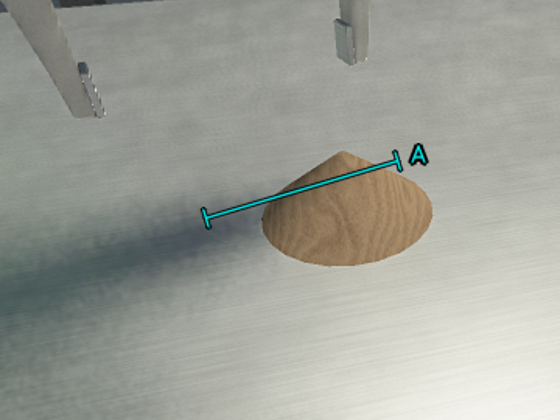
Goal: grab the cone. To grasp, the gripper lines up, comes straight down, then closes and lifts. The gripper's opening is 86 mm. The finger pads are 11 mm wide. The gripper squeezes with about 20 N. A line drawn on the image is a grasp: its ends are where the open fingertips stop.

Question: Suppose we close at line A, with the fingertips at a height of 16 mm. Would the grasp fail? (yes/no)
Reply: yes
